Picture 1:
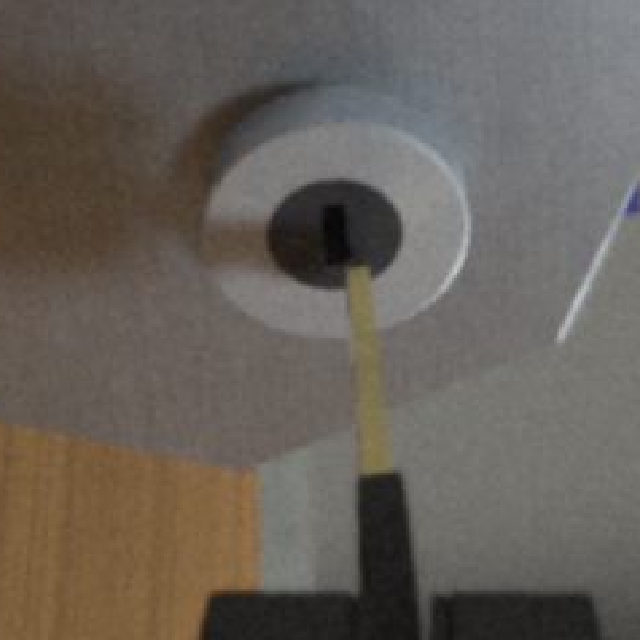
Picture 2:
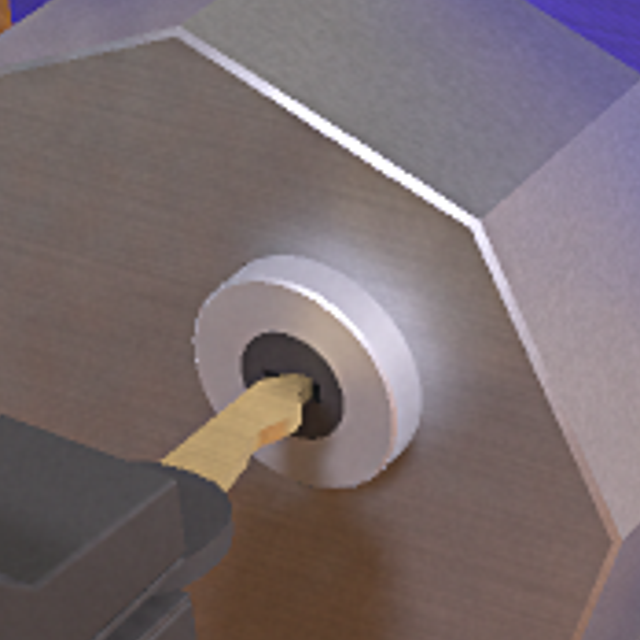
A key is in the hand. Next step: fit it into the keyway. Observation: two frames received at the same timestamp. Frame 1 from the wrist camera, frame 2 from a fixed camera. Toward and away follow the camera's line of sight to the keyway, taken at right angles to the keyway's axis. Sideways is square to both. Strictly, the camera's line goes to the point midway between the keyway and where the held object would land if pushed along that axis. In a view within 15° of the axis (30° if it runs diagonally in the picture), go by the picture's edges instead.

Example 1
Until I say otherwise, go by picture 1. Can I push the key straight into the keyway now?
No. Tilt the key's tail end 4° left, pivoting on its leading end. Twist it 3° counterclockwise, as seen from its tail end. Move the key 1.9 mm left and 2.4 mm to the near side. Then guide it straight in.
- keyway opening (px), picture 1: (335, 235)
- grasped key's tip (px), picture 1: (355, 268)
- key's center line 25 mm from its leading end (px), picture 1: (382, 569)
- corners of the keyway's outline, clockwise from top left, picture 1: (319, 205), (345, 203), (350, 264), (325, 266)
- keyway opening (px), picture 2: (292, 385)
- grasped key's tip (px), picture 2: (303, 384)
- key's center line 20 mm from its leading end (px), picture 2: (190, 478)
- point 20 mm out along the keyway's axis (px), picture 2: (175, 488)
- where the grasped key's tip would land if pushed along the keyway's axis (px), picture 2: (311, 377)
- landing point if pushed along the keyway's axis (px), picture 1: (355, 255)
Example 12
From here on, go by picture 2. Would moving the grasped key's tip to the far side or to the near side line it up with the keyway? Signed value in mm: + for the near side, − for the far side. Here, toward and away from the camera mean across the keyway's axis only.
-3.0
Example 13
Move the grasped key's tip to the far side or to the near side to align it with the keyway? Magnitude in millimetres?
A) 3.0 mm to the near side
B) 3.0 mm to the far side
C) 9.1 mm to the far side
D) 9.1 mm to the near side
B
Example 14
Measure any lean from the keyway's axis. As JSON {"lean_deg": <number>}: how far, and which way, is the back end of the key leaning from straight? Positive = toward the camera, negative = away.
{"lean_deg": 4}
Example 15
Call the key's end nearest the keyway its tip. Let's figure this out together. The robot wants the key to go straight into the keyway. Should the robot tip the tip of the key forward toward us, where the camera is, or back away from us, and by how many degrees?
Forward toward us, 4 degrees.
